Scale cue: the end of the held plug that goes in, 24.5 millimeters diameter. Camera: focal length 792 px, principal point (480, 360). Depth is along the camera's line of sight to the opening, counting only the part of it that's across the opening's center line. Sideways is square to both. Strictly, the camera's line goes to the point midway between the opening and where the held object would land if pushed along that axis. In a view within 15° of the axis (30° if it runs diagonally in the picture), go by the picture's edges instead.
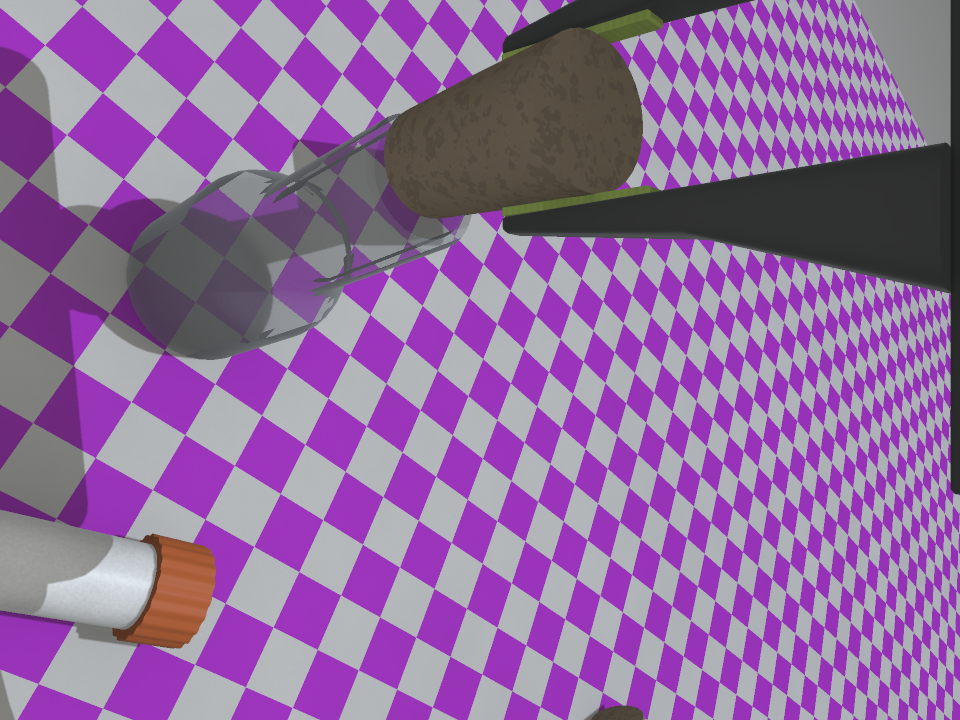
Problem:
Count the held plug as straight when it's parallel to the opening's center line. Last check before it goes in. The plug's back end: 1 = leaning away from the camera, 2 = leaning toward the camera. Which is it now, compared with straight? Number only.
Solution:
2
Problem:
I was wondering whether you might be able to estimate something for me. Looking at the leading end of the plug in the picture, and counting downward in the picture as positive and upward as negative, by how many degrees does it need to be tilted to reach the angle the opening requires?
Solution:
+5°
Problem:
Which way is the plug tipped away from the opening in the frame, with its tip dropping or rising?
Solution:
rising
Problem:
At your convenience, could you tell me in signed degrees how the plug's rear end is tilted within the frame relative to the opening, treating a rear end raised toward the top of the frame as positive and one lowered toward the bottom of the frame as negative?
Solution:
-5°
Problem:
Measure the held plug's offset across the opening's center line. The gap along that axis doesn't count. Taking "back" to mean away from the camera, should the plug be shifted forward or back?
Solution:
back
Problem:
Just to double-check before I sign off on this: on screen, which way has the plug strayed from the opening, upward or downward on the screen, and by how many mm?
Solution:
Upward, 2.7 mm
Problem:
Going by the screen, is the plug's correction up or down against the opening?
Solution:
The correction is down on the screen.
